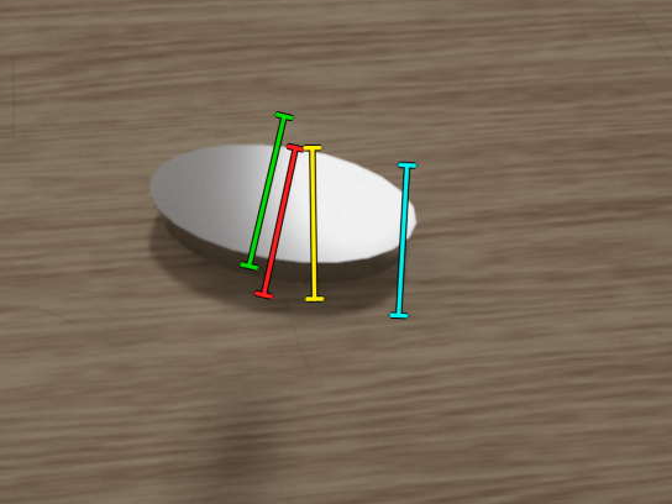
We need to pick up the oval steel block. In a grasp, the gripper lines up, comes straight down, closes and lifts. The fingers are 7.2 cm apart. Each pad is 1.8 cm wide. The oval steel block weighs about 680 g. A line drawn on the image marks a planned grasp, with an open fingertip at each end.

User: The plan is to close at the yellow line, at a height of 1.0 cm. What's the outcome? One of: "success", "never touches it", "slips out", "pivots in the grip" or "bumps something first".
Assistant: success
